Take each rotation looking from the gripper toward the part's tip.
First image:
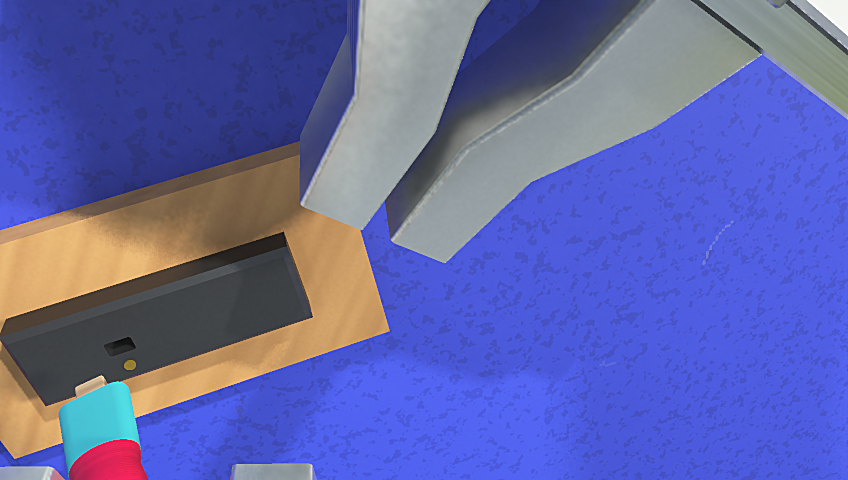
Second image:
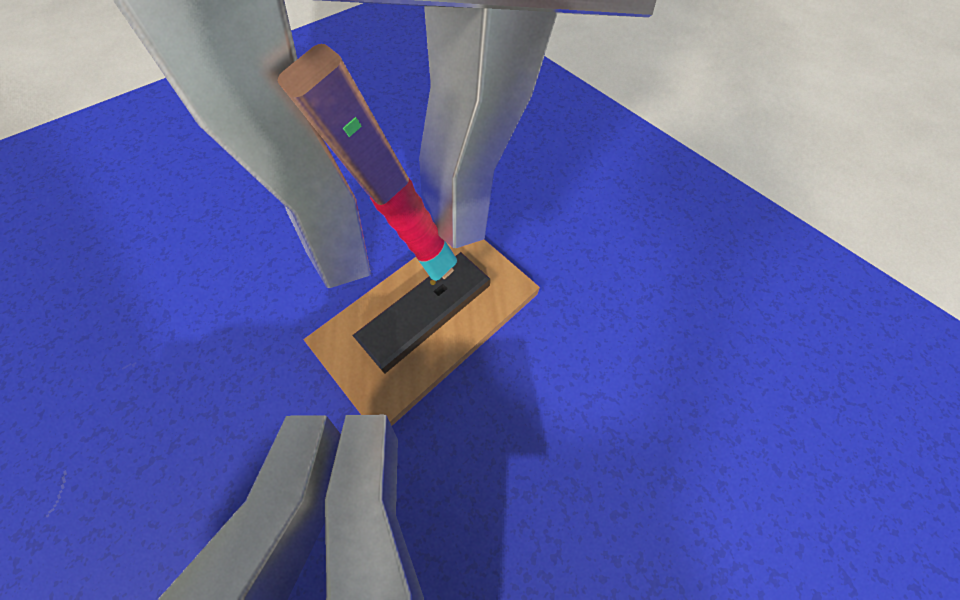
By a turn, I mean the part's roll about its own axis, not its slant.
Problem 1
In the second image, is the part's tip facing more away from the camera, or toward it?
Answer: Away
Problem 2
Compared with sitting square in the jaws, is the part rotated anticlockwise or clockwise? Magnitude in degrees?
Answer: Anticlockwise, 13°
